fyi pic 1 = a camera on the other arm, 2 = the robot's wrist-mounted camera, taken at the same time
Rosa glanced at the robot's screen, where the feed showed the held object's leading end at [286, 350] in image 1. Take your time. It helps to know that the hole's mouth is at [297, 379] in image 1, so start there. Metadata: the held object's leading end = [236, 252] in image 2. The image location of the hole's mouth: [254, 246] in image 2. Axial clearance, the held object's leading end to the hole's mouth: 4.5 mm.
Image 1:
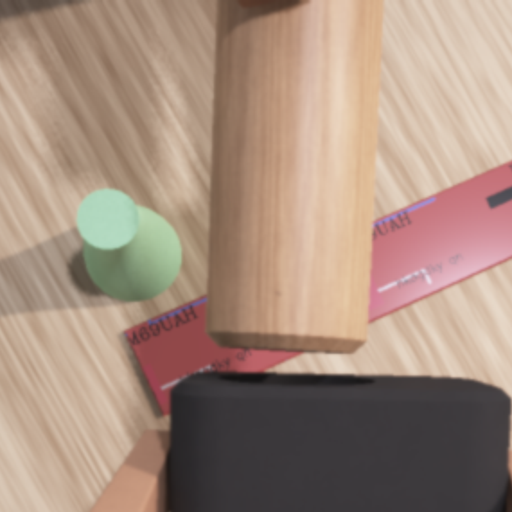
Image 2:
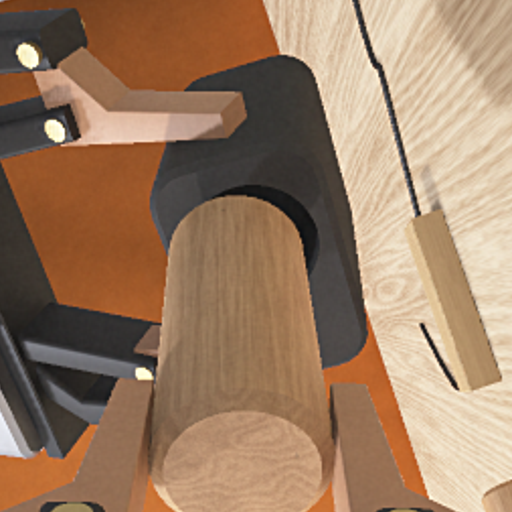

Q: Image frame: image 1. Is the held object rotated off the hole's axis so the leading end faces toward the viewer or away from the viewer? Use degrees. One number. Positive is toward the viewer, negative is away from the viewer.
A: 3

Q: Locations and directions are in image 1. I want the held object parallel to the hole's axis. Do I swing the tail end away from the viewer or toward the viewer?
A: toward

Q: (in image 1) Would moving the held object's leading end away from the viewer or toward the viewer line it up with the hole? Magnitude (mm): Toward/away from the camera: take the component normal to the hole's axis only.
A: 2.8 mm away

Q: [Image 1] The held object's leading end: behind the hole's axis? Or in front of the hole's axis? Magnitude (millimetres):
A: 2.8 mm in front

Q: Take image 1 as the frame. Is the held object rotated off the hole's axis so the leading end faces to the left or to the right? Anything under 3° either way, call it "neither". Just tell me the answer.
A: neither
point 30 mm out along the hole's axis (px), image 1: [300, 182]
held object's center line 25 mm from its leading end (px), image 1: [293, 184]
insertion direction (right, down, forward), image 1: [-0.03, 0.99, 0.14]
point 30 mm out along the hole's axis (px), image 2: [248, 331]
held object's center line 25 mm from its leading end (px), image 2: [238, 325]
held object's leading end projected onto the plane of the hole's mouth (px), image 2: [237, 241]
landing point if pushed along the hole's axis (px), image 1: [285, 380]

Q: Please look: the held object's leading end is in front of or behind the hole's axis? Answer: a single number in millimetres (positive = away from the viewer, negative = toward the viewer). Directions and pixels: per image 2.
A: -0.6

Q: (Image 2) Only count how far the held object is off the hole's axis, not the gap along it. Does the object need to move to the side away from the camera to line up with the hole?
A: Yes
